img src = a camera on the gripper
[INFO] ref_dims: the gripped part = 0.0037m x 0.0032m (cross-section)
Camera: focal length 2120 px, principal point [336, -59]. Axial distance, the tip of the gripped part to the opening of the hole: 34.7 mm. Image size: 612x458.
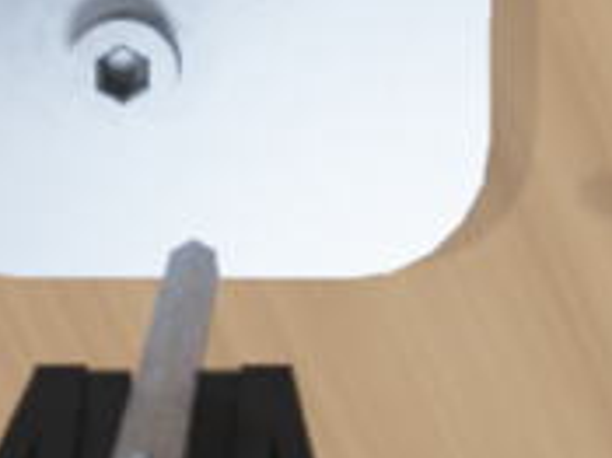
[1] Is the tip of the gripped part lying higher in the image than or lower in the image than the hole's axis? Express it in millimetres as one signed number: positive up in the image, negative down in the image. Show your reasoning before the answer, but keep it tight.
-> Leading end at [194, 263], hole at [122, 74]
Gap along the axis ≈ 34.7 mm
Pushed straight in, it lands at [223, 127]
Its miss has a component of 52.3 px down in the image
Scale that way ≈ 12.27 px/mm
Offset = 52.3 / 12.27 = 4.3 mm
Final answer: -4.3
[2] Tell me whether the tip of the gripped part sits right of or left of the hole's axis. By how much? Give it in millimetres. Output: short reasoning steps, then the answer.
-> Leading end at [194, 263], hole at [122, 74]
Gap along the axis ≈ 34.7 mm
Pushed straight in, it lands at [223, 127]
Its miss has a component of 99.8 px right
Scale that way ≈ 12.6 px/mm
Offset = 99.8 / 12.6 = 7.9 mm
Final answer: right, 7.9 mm
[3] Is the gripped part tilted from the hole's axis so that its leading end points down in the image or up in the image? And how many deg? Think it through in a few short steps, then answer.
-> Leading end at [194, 263]
30 mm back along its center line: [154, 444]
If it were straight, that would be at [154, 454]
The difference has a component of 10.0 px up in the image
At about 19.17 px/mm, that's 10.0 / 19.17 = 0.5 mm
Its tail end leans asin(0.5 / 30) = 1° that way, so its leading end points down in the image
Final answer: down, 1 degree
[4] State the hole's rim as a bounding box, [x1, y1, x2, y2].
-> [99, 50, 145, 98]
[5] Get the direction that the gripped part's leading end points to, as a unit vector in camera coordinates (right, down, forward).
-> [0.00, -0.15, 0.99]
